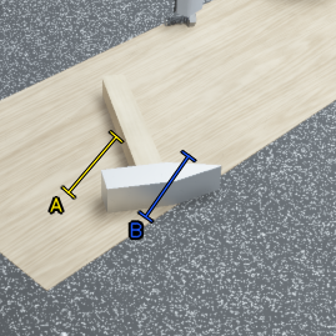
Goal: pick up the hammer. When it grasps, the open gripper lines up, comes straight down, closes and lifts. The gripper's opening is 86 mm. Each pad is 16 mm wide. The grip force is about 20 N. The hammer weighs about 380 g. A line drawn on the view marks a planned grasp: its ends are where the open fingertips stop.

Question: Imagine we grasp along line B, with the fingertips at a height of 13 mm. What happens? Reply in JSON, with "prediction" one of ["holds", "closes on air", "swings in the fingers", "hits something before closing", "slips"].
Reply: {"prediction": "holds"}
